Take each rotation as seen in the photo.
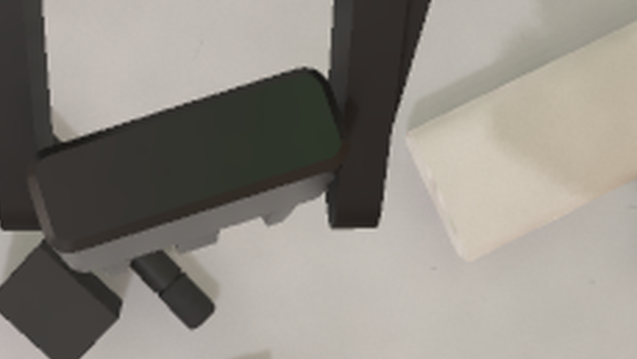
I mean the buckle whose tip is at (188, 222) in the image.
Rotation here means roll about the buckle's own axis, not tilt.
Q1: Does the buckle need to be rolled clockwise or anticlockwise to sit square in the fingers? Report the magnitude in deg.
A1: 18° clockwise

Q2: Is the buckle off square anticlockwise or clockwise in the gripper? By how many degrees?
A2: 18° anticlockwise
